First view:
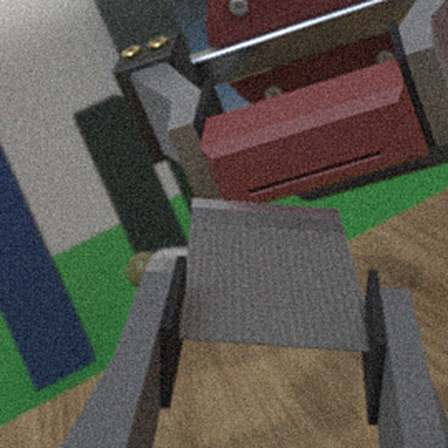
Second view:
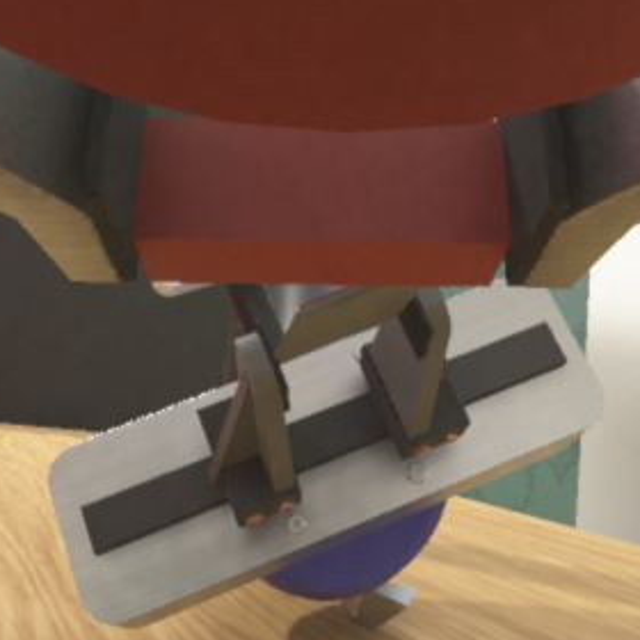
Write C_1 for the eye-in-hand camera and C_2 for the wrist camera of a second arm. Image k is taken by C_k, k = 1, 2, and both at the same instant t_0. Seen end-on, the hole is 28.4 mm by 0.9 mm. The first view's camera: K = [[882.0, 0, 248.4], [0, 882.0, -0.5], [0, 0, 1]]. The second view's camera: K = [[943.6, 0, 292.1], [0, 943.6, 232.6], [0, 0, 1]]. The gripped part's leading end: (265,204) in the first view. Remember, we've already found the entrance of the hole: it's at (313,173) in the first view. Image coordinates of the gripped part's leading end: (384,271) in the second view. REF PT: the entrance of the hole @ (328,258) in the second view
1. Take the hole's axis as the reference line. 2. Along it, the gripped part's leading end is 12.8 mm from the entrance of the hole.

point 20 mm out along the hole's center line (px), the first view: (314,228)
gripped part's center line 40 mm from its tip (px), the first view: (276,317)
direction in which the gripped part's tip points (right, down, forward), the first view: [-0.02, -0.19, 0.98]
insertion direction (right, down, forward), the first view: [0.06, -0.31, 0.95]
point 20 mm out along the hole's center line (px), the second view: (324,310)
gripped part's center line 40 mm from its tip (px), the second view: (340,333)
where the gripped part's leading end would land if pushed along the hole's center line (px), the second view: (391,235)
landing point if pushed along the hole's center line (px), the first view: (268,171)
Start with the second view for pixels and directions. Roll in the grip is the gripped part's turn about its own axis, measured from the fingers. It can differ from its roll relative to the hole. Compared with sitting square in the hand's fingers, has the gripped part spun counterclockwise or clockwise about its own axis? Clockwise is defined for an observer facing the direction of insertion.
clockwise
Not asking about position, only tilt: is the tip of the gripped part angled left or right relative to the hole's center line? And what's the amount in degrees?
right, 8°
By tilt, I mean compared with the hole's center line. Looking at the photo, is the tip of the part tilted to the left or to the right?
To the right.
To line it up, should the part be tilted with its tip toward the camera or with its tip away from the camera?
Tilt it 4° with its tip away from the camera.
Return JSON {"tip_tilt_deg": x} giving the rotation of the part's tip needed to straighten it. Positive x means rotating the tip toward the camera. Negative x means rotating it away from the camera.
{"tip_tilt_deg": -4}
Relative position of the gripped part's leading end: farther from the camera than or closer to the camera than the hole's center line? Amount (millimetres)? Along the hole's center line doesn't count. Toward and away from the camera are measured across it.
farther, 4.6 mm
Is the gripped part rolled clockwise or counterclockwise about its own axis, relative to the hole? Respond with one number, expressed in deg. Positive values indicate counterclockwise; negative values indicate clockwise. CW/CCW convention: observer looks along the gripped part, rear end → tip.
-26
